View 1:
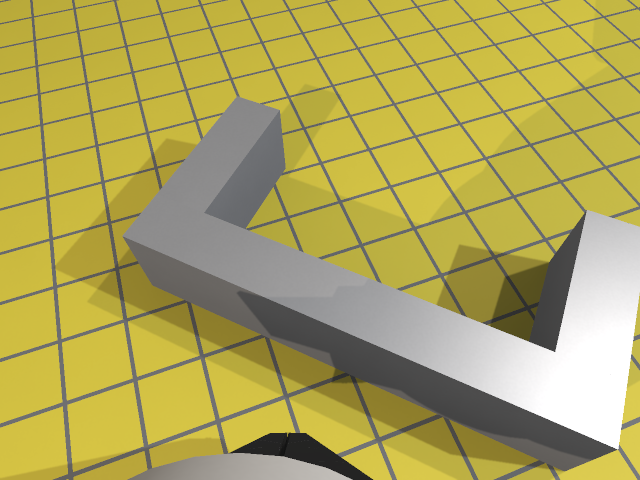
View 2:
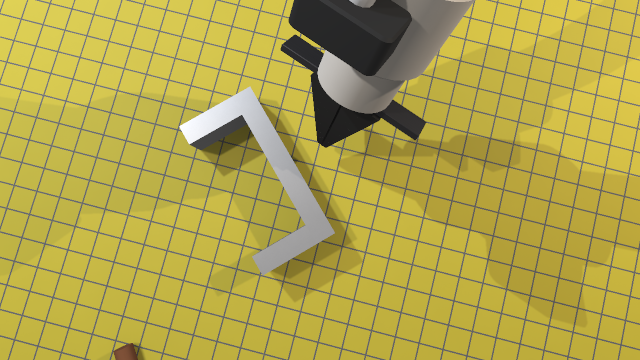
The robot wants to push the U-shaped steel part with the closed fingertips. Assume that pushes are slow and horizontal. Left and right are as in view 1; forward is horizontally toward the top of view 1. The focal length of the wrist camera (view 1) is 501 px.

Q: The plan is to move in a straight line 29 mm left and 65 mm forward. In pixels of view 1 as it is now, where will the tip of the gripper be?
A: (208, 236)

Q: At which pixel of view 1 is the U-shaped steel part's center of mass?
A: (367, 287)

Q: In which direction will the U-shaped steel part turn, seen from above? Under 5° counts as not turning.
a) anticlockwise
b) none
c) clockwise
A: c

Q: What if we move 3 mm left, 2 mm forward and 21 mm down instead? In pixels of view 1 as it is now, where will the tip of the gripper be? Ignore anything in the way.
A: (283, 448)

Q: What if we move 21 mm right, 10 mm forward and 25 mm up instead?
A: (373, 372)

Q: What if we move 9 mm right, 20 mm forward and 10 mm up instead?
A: (321, 352)

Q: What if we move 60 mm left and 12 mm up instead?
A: (39, 430)
